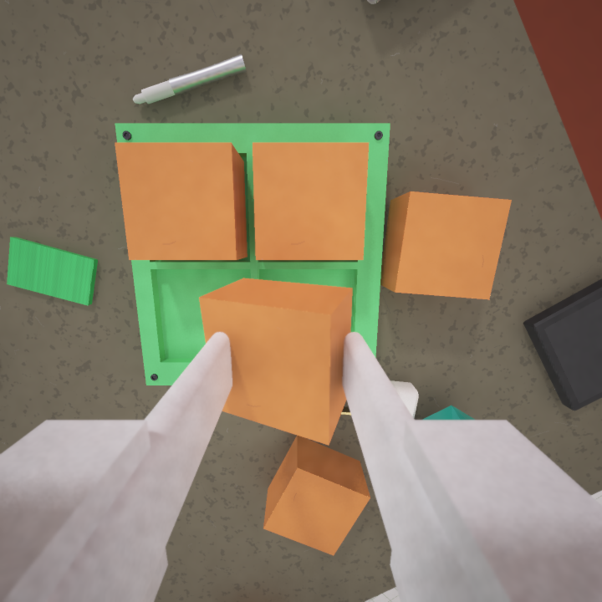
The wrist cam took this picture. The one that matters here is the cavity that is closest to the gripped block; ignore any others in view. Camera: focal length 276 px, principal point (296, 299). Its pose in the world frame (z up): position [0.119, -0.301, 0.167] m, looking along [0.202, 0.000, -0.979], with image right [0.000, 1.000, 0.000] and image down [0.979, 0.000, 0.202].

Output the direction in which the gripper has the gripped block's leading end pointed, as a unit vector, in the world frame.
[-0.13, 0.40, -0.91]
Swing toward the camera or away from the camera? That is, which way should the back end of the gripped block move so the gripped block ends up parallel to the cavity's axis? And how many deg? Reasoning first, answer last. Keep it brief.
Leading end at (295, 336)
20 mm back along its center line: (274, 358)
If it were straight, that would be at (295, 354)
The difference has a component of 5.0 px away from the camera
At about 2.52 px/mm, that's 5.0 / 2.52 = 2.0 mm
Its back end leans asin(2.0 / 20) = 6° that way, so its leading end points toward the camera
So: 6 deg toward
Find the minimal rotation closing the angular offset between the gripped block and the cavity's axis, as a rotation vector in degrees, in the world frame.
[-23, -7, 0]
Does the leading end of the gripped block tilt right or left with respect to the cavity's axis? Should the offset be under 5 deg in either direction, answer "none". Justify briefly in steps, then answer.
Leading end at (295, 336)
20 mm back along its center line: (274, 358)
If it were straight, that would be at (295, 354)
The difference has a component of 21.7 px left
At about 2.68 px/mm, that's 21.7 / 2.68 = 8.1 mm
Its back end leans asin(8.1 / 20) = 24° that way, so its leading end points right
So: Right
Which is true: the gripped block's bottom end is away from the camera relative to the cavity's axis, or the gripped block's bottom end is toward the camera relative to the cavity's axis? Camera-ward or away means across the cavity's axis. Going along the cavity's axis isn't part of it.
Toward
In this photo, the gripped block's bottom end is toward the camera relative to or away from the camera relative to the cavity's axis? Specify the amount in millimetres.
1.0 mm toward
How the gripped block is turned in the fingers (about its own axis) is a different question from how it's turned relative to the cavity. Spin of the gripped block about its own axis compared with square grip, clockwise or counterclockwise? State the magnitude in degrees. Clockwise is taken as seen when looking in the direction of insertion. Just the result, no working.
2 deg counterclockwise
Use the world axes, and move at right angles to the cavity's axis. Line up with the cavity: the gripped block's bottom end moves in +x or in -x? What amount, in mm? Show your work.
Move right ≈ 6.4 mm, along [-0.07, 1.00, 0.00]
Move away from the camera ≈ 1.0 mm, along [1.00, 0.07, 0.00]
x: 6.4 × -0.07 + 1.0 × 1.0 = 0.6 mm
So: 0.6 mm +x
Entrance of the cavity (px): (307, 317)
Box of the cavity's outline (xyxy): [257, 269, 357, 362]
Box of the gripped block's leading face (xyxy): [243, 278, 352, 395]
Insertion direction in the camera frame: [0.00, -0.20, 0.98]
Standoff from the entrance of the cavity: 32.7 mm
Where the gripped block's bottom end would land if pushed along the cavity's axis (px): (295, 316)
